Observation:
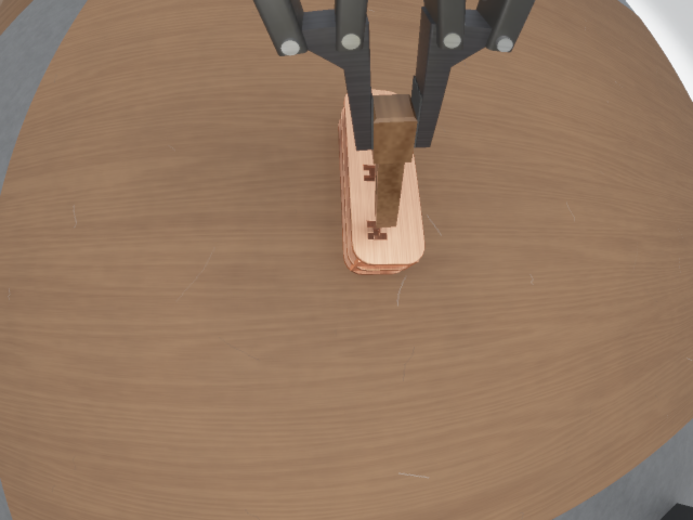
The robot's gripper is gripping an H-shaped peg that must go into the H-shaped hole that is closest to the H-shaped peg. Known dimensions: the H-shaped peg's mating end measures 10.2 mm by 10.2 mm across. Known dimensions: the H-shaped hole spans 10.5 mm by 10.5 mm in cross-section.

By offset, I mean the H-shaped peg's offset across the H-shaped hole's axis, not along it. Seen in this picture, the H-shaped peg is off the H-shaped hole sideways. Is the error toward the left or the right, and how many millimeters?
Toward the right, 1.5 mm
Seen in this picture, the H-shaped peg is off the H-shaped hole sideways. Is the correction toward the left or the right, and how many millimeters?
Toward the left, 1.5 mm
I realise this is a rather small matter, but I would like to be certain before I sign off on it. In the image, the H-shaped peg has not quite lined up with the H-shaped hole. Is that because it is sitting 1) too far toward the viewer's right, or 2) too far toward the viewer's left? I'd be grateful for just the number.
1
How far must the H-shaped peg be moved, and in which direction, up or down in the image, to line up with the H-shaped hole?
2.4 mm down
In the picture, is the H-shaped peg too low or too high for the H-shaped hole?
It's too high in the picture.
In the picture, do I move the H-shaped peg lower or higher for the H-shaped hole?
Move it lower in the picture.
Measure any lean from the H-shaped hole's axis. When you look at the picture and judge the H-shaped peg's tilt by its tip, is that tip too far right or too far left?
The tip is too far right.
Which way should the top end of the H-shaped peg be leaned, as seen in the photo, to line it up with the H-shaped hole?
Right
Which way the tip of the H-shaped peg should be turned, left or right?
It should be turned to the left.
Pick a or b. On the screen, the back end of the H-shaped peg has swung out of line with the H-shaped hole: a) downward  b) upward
b
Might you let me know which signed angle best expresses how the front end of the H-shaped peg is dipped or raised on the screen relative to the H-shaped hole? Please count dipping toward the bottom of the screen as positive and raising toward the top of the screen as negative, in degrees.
+11°
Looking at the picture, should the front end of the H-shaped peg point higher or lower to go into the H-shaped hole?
higher
